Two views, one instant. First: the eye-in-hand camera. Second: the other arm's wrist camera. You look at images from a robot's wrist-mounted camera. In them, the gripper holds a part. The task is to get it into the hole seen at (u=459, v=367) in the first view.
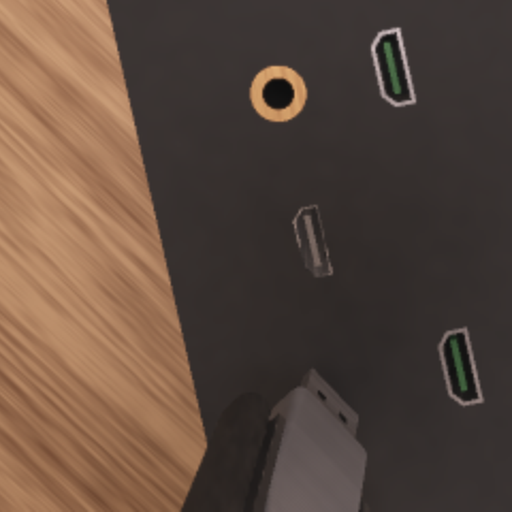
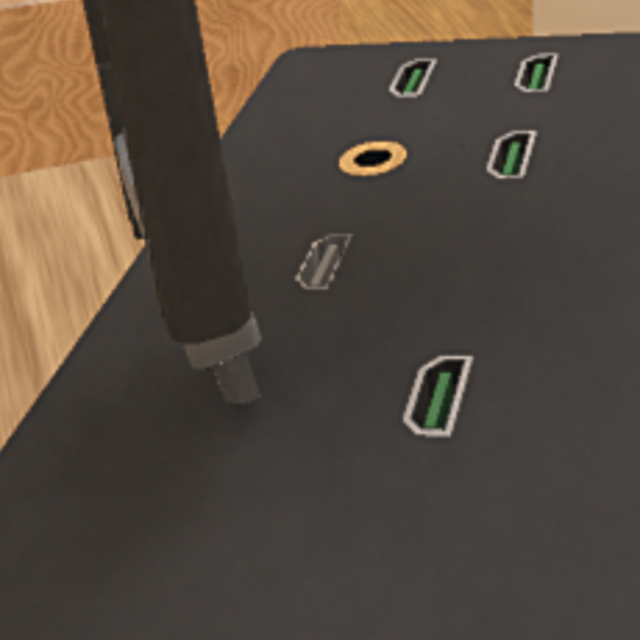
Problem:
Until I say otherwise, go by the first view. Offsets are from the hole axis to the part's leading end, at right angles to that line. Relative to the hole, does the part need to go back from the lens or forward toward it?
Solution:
Forward toward the lens, 6.1 mm.
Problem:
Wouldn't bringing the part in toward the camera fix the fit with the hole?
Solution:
Yes
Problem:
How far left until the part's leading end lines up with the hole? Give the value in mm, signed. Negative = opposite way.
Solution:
-27.7
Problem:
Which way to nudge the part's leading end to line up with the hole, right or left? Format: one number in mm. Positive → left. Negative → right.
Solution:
-27.7
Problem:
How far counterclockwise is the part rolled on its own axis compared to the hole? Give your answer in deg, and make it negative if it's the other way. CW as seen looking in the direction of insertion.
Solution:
+32
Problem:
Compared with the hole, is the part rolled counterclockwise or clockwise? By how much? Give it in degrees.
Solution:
counterclockwise, 32°
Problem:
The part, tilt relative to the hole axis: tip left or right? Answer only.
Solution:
right
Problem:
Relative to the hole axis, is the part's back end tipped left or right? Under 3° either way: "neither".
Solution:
left
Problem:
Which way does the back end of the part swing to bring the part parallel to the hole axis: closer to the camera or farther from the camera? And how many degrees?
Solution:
closer, 4°
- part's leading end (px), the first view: (328,397)
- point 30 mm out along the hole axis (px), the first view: (477,484)
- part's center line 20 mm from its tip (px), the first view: (307,480)
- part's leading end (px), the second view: (233,376)
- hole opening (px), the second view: (437,394)
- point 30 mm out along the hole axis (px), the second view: (404,199)
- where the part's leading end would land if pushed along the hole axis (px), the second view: (237,390)
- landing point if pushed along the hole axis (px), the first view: (329,390)
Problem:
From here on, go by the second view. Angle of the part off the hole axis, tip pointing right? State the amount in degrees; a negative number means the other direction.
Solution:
+5
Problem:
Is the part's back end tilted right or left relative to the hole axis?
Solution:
left
